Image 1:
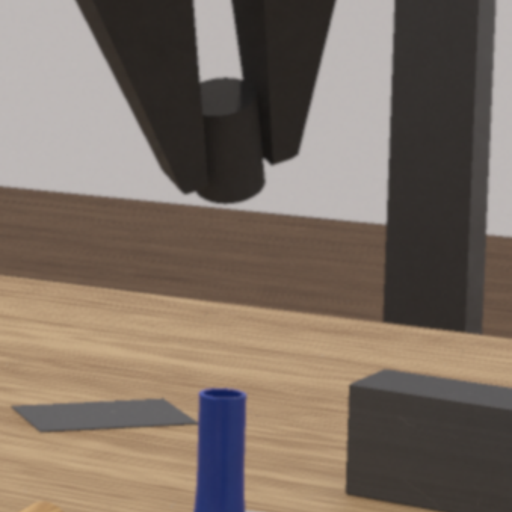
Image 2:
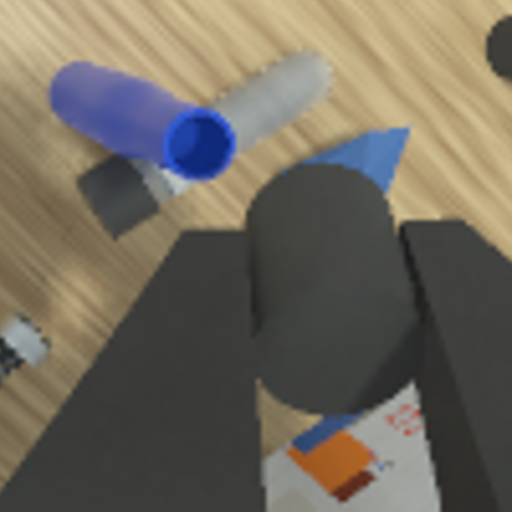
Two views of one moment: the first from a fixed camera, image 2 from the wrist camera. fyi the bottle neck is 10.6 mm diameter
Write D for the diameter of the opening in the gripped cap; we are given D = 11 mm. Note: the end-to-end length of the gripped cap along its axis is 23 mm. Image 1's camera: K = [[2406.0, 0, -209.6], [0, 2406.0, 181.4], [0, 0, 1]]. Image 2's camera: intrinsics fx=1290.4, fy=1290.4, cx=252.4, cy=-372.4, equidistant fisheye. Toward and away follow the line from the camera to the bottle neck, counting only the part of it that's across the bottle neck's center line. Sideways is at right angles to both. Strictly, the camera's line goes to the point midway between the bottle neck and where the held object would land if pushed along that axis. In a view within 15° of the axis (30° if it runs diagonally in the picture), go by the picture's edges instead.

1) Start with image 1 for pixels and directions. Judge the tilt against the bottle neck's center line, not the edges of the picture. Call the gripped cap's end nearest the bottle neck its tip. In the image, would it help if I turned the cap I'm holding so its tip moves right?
No

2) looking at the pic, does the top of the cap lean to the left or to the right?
left

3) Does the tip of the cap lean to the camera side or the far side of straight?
It leans to the far side, by 25°.

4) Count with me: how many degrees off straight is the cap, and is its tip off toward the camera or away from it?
25 degrees, away from the camera.

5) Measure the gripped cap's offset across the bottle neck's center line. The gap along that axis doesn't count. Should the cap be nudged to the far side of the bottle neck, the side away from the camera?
Yes

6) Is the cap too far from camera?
No
